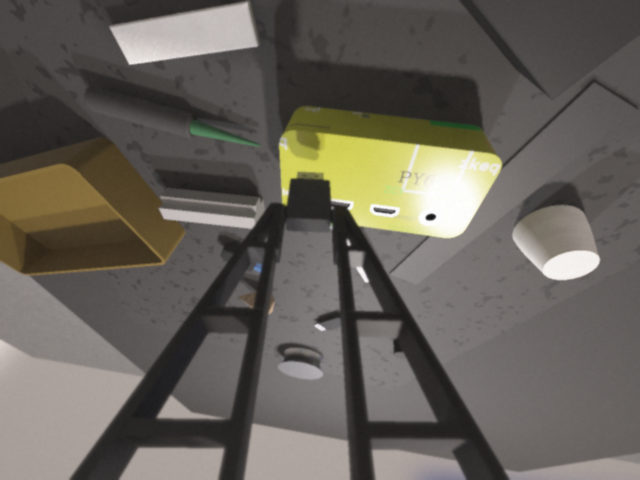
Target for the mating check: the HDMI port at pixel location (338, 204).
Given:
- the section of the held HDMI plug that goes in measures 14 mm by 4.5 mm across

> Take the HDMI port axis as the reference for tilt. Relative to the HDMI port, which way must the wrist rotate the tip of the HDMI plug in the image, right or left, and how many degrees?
Right, 7.8 degrees

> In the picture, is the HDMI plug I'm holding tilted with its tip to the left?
Yes

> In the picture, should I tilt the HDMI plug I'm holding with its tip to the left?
No

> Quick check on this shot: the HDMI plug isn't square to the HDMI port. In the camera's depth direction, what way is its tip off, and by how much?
Away from the camera, 4.3°

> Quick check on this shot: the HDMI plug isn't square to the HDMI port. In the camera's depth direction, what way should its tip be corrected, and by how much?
Toward the camera, 4.3°

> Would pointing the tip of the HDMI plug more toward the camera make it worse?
No

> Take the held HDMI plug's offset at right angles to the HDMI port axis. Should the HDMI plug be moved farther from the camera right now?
Yes

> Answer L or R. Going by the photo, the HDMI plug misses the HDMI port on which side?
L

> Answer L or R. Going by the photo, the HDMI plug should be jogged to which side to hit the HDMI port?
R
